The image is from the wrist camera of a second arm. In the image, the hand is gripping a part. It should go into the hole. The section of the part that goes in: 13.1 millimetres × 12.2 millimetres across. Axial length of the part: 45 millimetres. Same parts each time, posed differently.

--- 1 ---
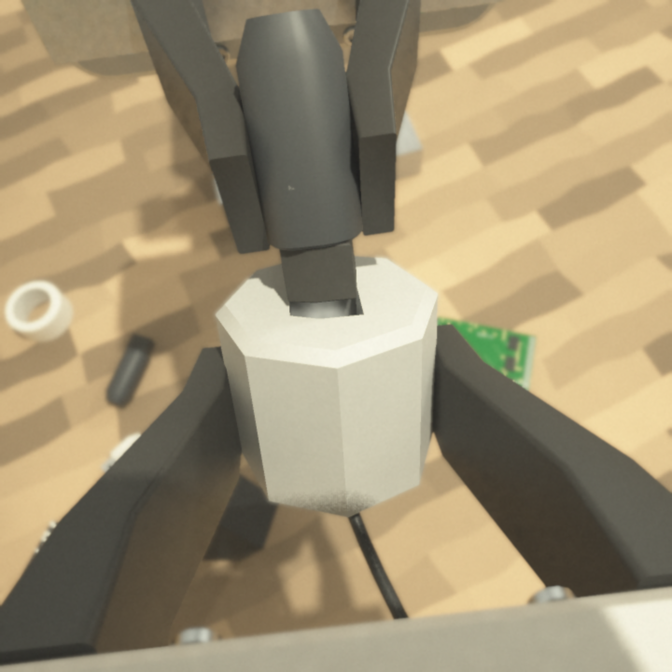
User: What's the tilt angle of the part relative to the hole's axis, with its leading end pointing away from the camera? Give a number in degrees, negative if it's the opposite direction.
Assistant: -7
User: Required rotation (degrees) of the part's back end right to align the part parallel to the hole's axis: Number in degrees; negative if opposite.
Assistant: 4
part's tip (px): (323, 288)

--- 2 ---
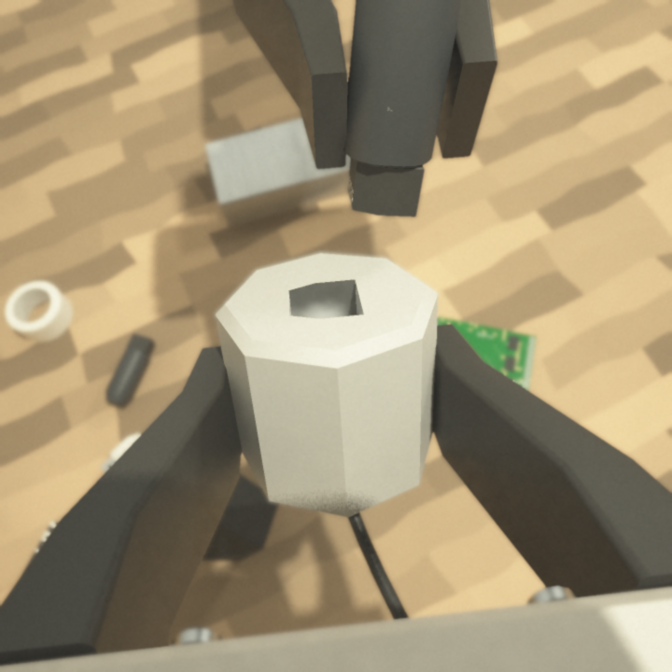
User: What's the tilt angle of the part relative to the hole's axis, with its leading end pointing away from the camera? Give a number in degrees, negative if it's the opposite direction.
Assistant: 6
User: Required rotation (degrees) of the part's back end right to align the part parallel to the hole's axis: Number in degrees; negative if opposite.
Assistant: -8
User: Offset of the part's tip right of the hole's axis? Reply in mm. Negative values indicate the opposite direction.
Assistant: 11
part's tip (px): (379, 201)

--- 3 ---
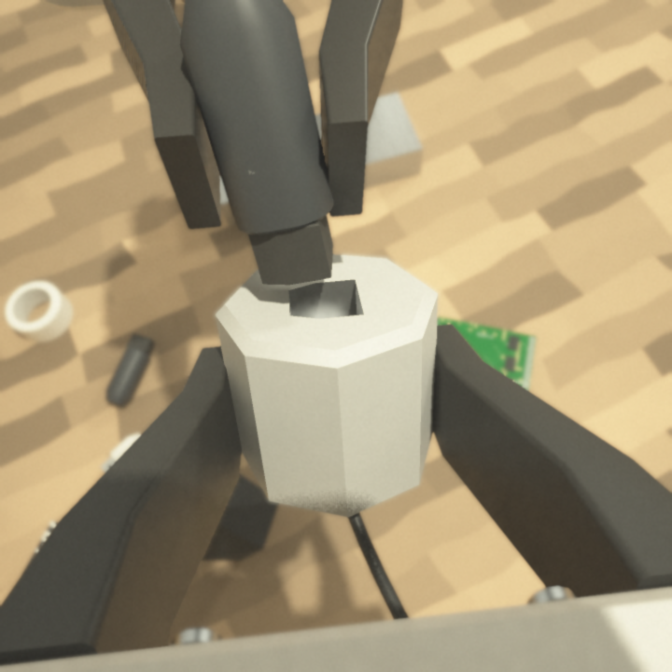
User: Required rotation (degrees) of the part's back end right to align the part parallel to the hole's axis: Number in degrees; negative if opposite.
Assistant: 8
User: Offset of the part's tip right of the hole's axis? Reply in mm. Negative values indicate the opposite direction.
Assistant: -4
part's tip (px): (299, 267)

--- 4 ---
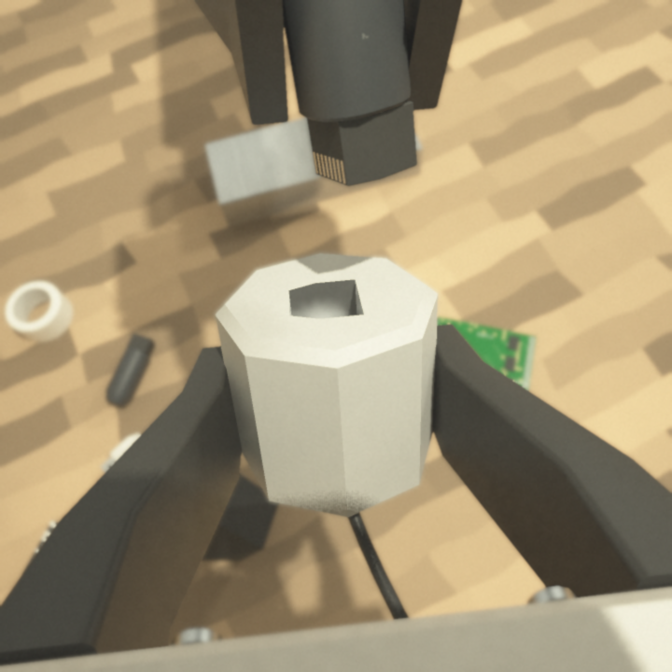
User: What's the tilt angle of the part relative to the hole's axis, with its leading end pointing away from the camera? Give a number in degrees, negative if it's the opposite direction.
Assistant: 1
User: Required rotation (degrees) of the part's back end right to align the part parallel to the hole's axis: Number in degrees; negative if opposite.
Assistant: 5
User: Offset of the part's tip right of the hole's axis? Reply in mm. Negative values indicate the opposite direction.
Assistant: 8
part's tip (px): (362, 169)

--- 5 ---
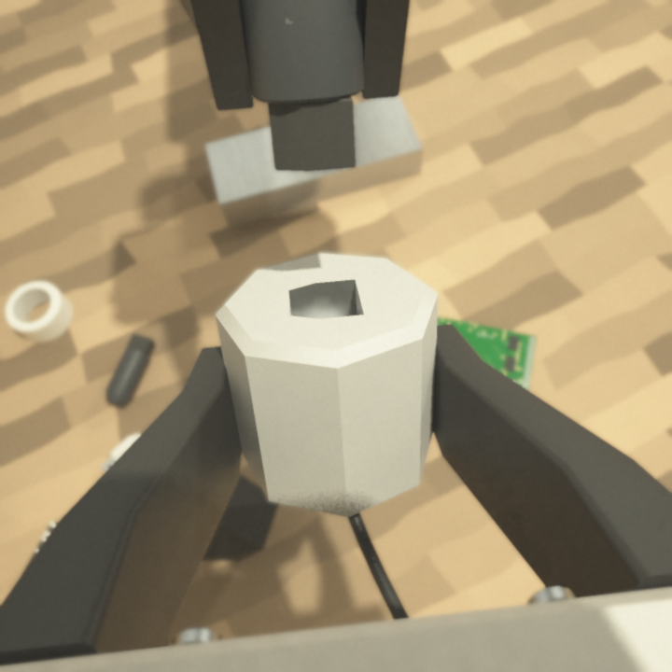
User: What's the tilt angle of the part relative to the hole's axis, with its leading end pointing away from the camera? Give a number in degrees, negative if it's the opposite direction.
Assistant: 0
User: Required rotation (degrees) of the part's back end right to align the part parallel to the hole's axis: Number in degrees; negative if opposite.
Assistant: 0
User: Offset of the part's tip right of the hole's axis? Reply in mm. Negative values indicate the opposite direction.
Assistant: 0
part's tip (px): (313, 159)

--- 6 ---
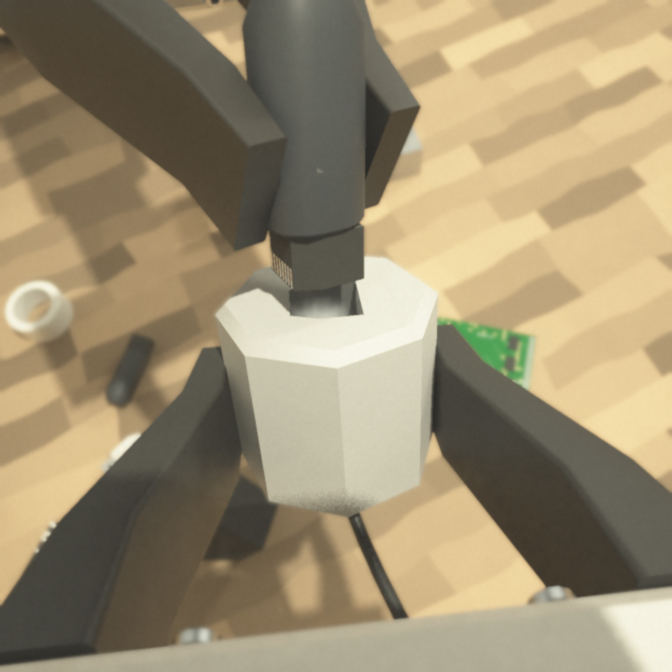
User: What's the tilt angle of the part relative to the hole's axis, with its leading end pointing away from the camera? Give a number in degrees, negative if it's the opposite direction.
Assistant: 1
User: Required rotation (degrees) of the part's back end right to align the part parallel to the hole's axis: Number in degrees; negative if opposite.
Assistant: -2
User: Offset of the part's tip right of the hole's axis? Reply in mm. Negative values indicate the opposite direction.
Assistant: -1
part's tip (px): (314, 272)

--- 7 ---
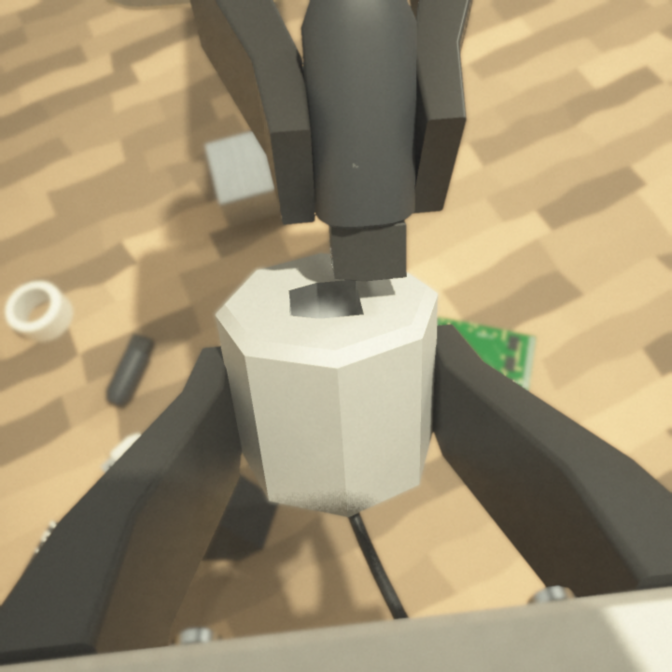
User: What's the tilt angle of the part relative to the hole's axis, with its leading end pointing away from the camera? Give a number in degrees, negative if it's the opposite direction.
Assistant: 0
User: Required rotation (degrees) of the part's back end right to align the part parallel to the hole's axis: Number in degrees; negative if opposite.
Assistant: 0
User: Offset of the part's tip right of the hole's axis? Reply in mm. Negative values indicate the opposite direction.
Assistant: 8
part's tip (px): (366, 265)

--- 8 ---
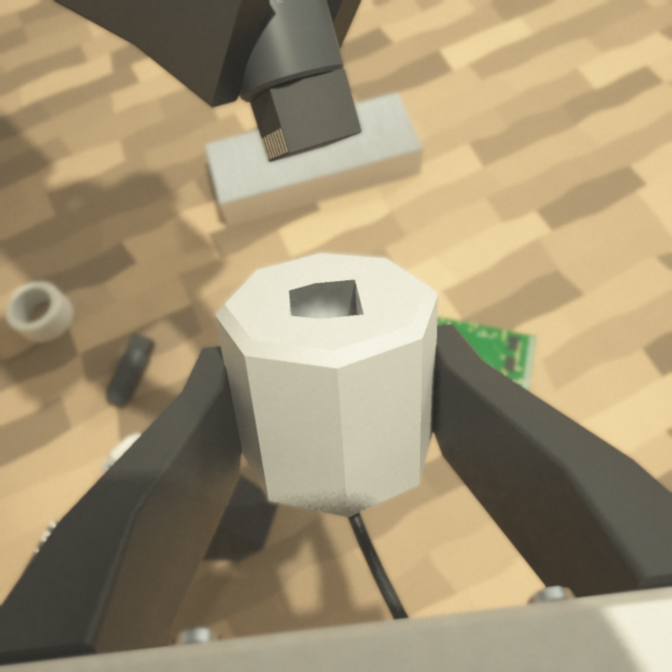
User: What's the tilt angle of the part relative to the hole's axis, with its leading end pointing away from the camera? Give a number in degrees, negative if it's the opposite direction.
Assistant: -17
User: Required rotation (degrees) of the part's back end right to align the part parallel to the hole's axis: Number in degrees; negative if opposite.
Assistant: 12
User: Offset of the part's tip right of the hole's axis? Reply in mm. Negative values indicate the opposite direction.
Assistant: 0
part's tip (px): (311, 149)
